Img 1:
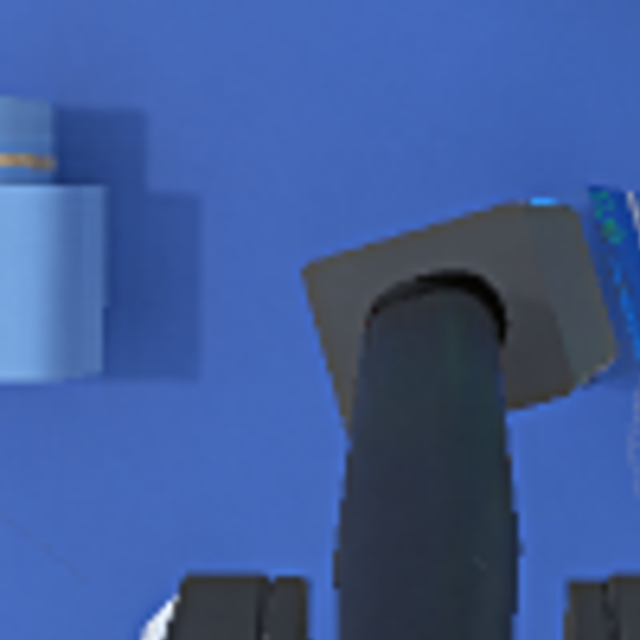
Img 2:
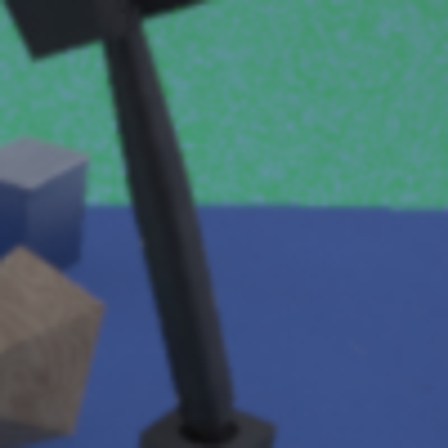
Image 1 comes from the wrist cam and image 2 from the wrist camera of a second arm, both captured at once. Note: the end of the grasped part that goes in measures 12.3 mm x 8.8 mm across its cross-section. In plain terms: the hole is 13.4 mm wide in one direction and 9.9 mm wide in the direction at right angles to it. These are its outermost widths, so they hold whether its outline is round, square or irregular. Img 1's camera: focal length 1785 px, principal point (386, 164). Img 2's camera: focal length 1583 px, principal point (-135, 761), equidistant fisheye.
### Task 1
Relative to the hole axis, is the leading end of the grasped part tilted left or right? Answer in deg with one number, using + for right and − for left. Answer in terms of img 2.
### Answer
18
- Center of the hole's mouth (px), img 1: (435, 328)
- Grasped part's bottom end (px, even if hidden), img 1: (429, 329)
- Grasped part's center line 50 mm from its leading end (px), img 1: (426, 570)
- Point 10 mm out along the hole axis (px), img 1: (412, 334)
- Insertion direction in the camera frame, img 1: [0.22, 0.03, 0.97]
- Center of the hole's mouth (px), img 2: (209, 430)
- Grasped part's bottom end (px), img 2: (211, 424)
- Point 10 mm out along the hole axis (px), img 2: (216, 382)
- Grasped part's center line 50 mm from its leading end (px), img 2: (154, 167)
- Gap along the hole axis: 0.10 cm
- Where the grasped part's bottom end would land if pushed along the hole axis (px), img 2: (210, 429)
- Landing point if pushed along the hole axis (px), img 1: (431, 329)
